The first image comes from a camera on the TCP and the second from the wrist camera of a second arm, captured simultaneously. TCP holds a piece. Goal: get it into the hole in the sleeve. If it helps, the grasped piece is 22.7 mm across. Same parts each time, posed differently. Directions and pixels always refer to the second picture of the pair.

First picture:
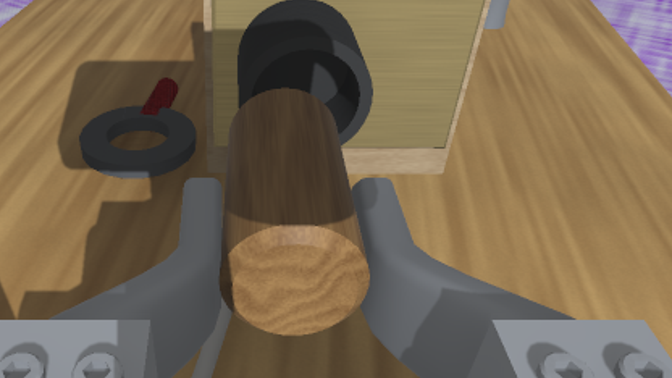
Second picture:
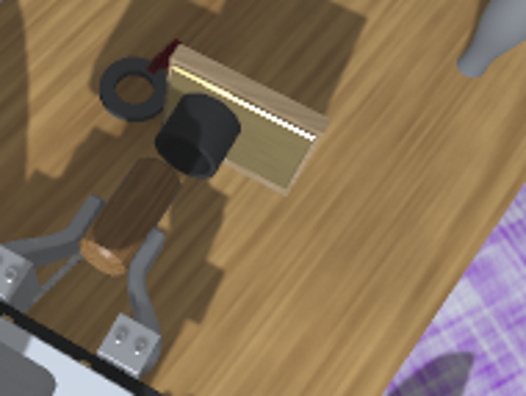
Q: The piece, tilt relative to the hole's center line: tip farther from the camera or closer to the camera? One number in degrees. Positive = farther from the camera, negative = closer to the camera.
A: 2
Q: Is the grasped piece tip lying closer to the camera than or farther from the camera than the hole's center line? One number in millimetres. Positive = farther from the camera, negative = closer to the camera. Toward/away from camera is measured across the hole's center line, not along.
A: 2.8
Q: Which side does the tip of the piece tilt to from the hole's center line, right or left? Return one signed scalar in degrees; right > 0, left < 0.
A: 2
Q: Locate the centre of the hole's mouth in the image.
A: (184, 156)
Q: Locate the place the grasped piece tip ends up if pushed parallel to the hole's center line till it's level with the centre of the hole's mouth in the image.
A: (172, 152)
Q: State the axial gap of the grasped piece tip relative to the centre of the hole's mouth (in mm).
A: 11.0

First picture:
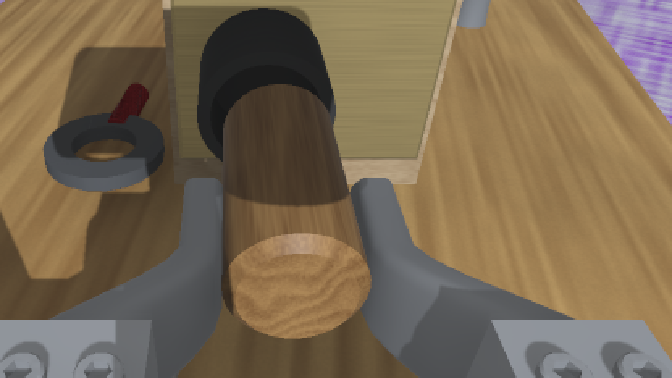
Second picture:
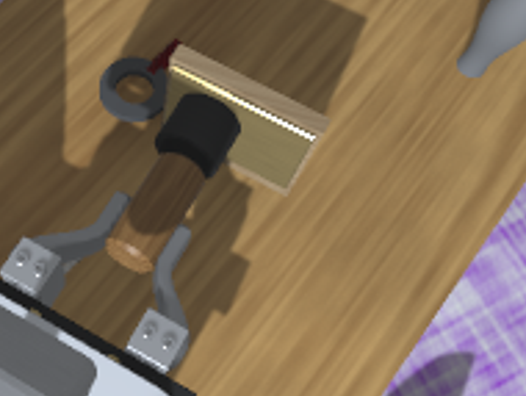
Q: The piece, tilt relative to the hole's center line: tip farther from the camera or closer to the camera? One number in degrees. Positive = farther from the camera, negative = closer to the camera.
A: 0
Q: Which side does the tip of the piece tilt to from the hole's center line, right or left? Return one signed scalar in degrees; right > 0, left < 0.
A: 0
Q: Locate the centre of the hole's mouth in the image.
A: (184, 156)
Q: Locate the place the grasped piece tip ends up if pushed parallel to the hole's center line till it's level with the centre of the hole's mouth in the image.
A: (188, 158)
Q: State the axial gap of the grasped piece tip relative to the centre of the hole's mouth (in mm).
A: 4.6

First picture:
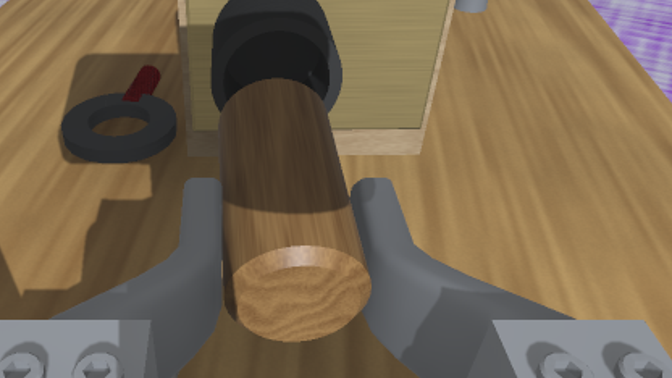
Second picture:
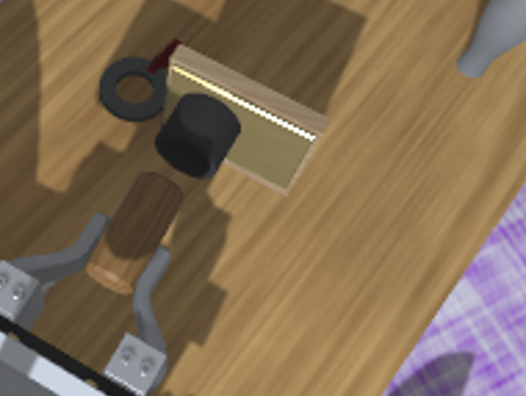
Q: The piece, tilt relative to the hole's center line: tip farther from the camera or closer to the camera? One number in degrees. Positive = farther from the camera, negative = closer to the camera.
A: -4
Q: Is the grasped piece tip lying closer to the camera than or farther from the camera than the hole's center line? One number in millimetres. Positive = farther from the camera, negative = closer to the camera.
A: 1.0
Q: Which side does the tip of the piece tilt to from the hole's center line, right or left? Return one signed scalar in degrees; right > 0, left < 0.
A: -2
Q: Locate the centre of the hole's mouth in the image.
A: (184, 156)
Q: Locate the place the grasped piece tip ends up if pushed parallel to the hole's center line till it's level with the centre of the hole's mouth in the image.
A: (180, 155)
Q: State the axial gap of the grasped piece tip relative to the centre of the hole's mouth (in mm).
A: 16.0

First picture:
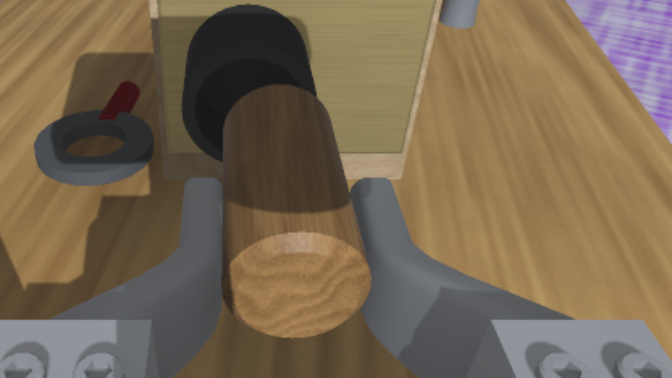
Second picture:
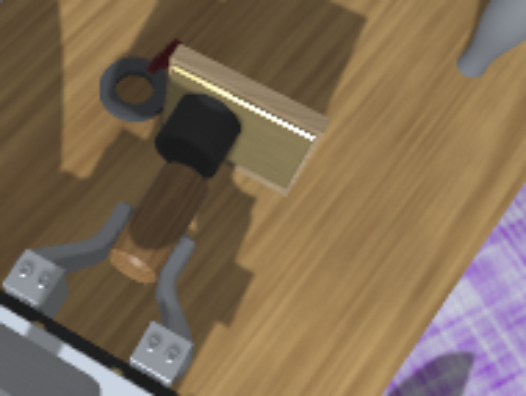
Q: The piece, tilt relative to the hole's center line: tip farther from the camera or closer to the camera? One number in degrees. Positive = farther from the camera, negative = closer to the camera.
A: 0
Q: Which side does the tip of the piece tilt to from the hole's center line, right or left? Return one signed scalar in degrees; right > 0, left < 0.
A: 0
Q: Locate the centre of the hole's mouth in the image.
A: (184, 156)
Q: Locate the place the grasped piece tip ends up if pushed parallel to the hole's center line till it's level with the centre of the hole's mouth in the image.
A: (196, 162)
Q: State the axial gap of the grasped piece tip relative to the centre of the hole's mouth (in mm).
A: 7.8

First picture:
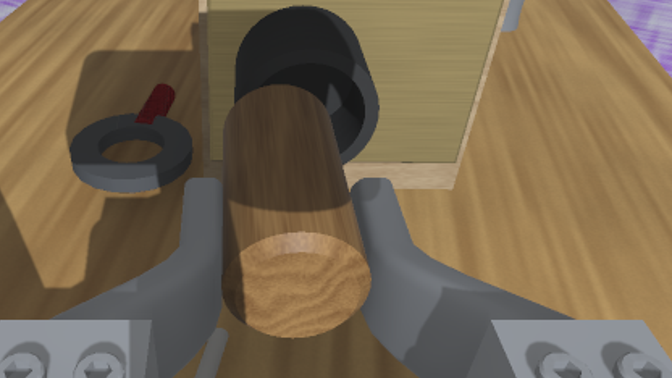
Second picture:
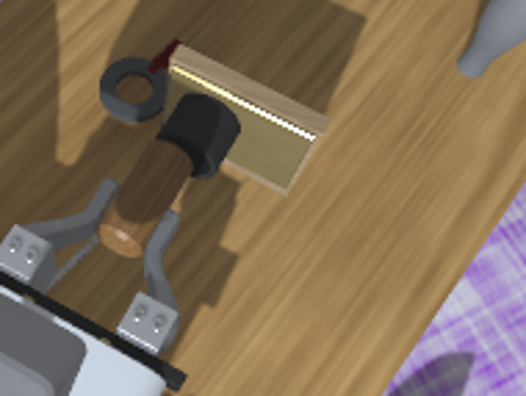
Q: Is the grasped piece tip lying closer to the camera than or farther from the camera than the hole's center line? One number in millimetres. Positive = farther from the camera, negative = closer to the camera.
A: 3.6
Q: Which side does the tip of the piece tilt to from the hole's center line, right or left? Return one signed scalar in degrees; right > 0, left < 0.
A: -1
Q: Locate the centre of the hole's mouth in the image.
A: (184, 156)
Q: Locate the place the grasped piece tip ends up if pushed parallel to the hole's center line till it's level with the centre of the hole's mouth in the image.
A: (171, 153)
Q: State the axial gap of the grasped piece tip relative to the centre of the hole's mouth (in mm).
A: 0.3

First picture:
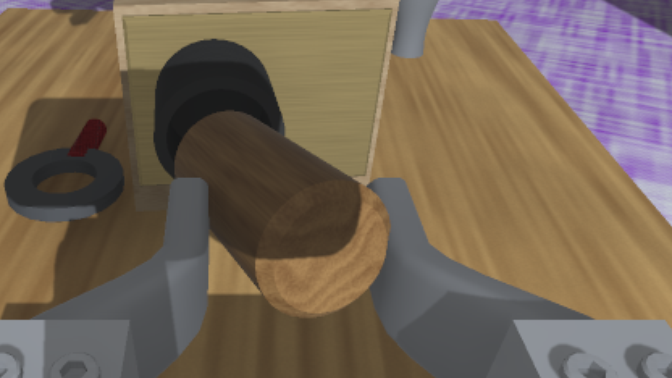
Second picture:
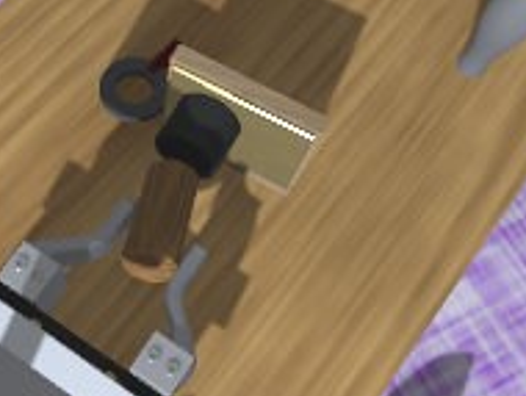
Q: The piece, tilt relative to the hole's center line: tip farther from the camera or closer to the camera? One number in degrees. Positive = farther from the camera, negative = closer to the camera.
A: 14
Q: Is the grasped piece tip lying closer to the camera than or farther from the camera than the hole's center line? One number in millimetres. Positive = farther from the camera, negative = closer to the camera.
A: 0.1
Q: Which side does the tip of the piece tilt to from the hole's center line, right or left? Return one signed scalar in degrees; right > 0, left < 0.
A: -13
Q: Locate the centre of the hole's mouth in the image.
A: (184, 156)
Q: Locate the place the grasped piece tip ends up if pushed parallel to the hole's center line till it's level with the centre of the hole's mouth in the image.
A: (184, 156)
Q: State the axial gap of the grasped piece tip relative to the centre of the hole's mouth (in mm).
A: 9.7
